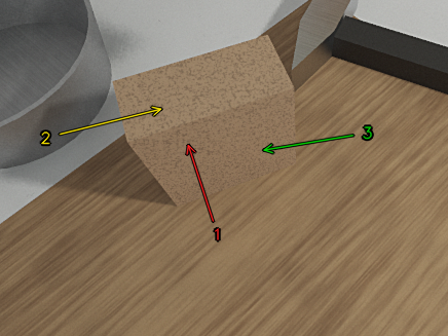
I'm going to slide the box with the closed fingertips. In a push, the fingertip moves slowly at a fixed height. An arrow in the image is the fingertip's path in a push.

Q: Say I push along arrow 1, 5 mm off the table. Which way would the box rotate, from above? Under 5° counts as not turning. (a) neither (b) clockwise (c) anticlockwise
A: b
